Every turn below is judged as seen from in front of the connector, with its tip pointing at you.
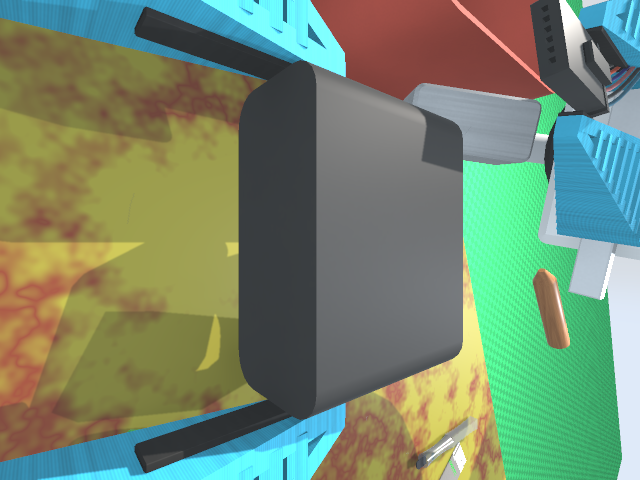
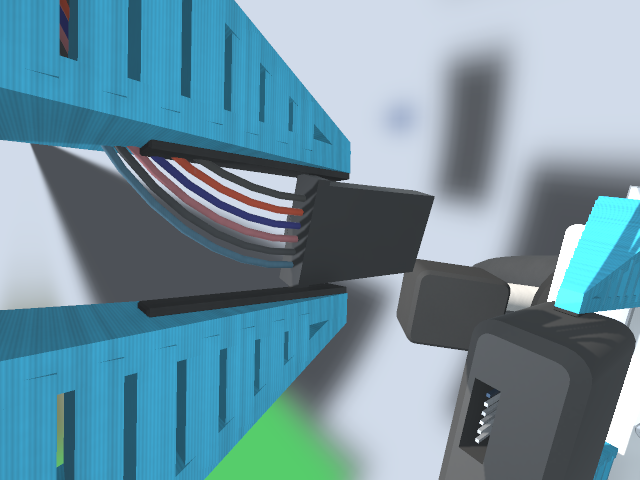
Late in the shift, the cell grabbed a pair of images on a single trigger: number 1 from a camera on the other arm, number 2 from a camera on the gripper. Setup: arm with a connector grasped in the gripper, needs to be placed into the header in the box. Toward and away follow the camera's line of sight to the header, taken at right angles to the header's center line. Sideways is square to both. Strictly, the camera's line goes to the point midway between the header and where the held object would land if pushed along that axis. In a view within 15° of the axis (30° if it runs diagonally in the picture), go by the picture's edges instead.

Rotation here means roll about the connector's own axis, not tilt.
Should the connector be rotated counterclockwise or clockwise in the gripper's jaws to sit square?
Clockwise
